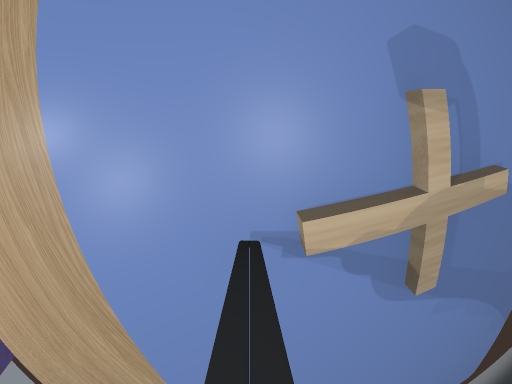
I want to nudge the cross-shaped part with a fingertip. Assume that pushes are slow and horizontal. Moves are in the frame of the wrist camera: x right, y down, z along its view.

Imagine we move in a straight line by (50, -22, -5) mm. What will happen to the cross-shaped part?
It slides, and turns clockwise by about 5° (seen from above).

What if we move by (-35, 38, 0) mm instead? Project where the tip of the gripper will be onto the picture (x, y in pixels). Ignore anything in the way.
(183, 310)
